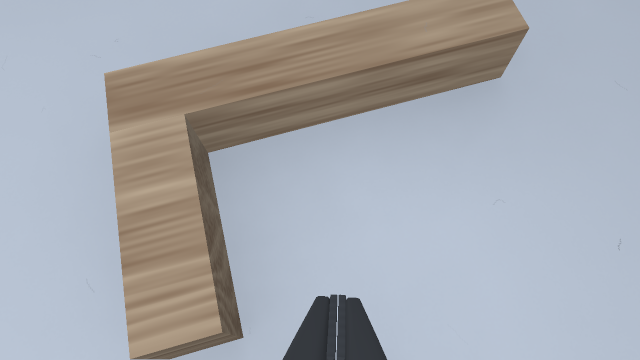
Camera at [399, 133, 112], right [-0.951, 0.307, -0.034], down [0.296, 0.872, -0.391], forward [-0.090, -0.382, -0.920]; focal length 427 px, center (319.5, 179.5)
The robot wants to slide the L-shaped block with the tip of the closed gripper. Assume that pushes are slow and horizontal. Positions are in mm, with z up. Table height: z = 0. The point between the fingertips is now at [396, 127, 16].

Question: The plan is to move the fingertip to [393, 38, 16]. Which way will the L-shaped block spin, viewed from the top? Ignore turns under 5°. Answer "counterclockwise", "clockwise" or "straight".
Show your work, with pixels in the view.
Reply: The push goes from [337, 326] to [248, 17].
In the view, it goes mostly up.
The center of mass is at [277, 122]. Projected to the push's height, it's at [275, 111].
The push's line passes through the center of mass.
Pushing up, through the center of mass, slides it with almost no turn.
Answer: straight

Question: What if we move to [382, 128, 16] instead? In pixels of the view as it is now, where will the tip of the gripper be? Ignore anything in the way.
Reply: [402, 309]

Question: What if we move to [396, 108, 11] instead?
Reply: [311, 249]

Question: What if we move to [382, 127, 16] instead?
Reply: [398, 305]

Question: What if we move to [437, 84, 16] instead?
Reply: [122, 203]
